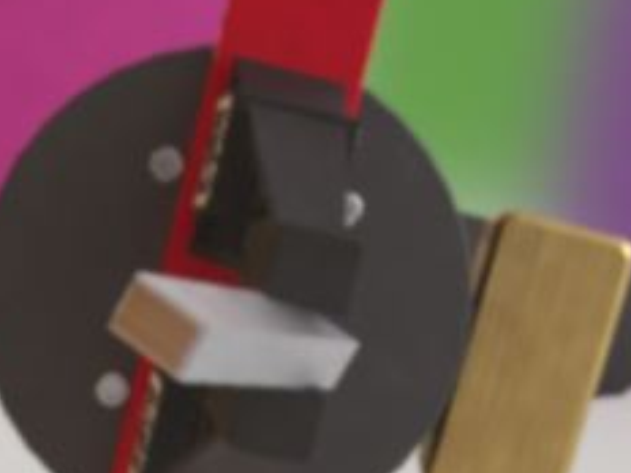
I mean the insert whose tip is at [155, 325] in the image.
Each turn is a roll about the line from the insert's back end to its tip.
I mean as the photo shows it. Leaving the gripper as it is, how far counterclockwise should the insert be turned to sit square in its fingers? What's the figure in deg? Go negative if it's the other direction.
18
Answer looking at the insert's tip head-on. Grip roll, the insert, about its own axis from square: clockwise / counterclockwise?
clockwise
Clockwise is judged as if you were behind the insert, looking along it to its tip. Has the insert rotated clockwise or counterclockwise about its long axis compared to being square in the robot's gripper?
counterclockwise
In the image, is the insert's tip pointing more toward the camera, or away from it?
toward
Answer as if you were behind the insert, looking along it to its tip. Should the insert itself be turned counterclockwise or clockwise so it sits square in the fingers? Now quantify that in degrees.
clockwise, 18 degrees
